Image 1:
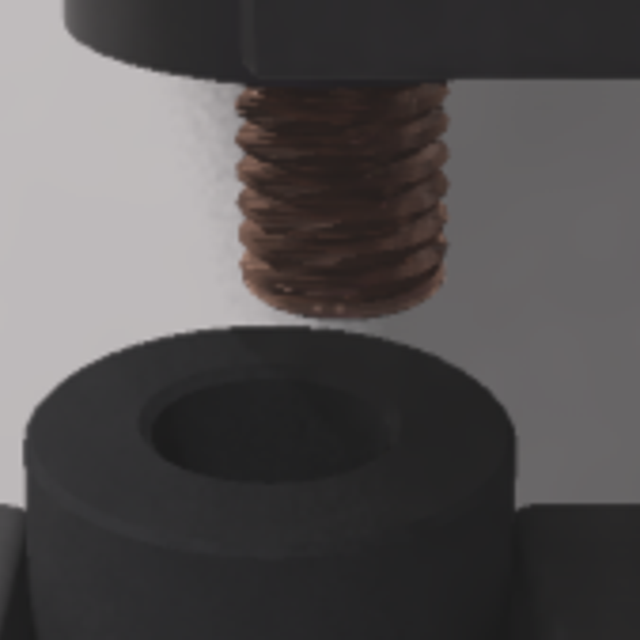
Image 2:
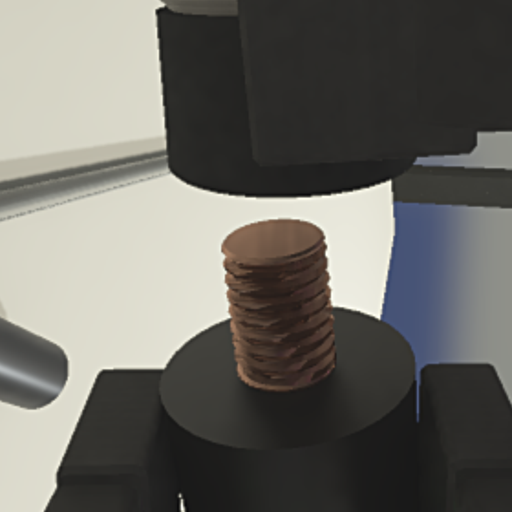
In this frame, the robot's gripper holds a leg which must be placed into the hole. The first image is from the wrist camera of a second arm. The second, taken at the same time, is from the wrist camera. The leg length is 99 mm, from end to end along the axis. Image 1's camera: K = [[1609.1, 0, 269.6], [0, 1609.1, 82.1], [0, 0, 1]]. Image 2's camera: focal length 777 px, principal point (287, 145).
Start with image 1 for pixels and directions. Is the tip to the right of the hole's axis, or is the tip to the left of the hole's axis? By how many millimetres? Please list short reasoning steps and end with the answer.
Tip at (343, 277), hole at (270, 418)
Gap along the axis ≈ 6.4 mm
Pushed straight in, it lands at (341, 402)
Its miss has a component of 71.7 px to the right
Scale that way ≈ 20.88 px/mm
Offset = 71.7 / 20.88 = 3.4 mm
Answer: right, 3.4 mm
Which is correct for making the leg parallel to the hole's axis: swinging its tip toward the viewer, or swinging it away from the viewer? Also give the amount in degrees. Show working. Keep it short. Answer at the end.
Tip at (343, 277)
10 mm back along its center line: (340, 77)
If it were straight, that would be at (345, 73)
The difference has a component of 3.2 px toward the viewer
At about 5.44 px/mm, that's 3.2 / 5.44 = 0.6 mm
Its back end leans asin(0.6 / 10) = 3° that way, so its tip points away from the viewer
Answer: toward, 3 degrees
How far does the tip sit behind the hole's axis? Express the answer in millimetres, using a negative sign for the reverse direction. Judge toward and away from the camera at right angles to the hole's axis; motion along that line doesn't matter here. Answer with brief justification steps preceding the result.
Image 1: tip at (343, 277), hole at (270, 418)
Image 2: tip at (272, 237), hole at (292, 159)
Let g be the gap along the axis, d the offset away from image 1's camera, and s the offset to the right in image 1
s ≈ 3.4 mm
In image 1 it looks 6.5 mm out along the axis: 0.9 g + 0.44 d - 0.01 s = 6.5
In image 2 it looks -2.1 mm across the axis (right is positive): -1.0 d - 0.06 s = -2.1
Solving: g = 6.3 mm, d = 1.9 mm
Answer: 1.9
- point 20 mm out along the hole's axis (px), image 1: (270, 5)
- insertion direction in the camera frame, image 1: [0.00, 0.97, 0.25]
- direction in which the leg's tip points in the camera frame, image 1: [0.03, 0.95, 0.31]
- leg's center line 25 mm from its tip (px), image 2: (298, 465)
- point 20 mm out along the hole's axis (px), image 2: (299, 349)
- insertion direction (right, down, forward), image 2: [-0.04, -0.96, -0.26]
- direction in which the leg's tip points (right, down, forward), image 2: [-0.10, -0.96, -0.28]
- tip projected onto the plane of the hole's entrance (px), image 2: (269, 170)
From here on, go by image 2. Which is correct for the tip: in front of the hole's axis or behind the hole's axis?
in front
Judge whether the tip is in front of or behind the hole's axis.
in front
